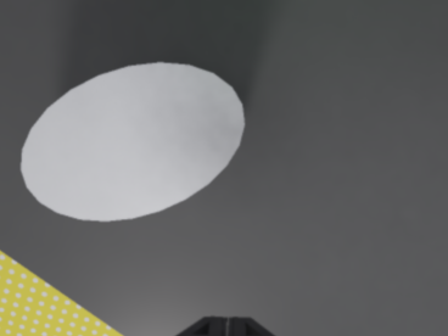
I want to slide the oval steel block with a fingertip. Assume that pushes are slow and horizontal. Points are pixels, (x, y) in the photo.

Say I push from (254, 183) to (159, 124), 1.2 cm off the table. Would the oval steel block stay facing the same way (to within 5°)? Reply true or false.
false
